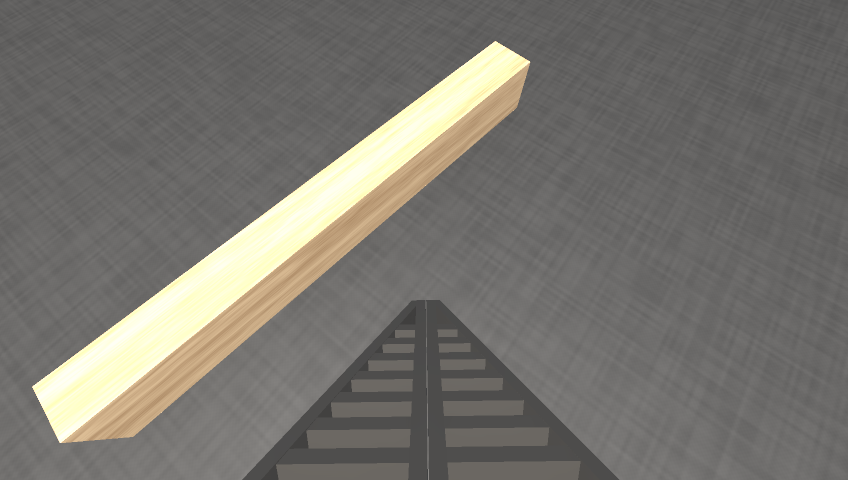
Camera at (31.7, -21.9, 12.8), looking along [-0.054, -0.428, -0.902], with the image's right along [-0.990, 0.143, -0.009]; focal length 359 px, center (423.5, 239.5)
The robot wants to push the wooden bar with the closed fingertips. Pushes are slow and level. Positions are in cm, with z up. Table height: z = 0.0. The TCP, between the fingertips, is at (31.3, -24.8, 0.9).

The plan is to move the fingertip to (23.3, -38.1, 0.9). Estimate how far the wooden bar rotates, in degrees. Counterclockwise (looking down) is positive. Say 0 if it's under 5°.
0
